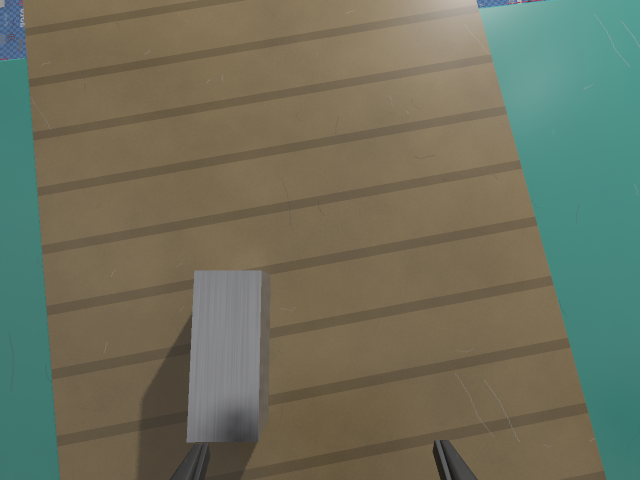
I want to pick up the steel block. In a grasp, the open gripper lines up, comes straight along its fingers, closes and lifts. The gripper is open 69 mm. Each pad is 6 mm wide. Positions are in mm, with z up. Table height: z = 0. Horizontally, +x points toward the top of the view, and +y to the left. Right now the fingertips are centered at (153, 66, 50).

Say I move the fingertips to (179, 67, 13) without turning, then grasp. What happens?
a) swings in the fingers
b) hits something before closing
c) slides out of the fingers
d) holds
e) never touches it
b
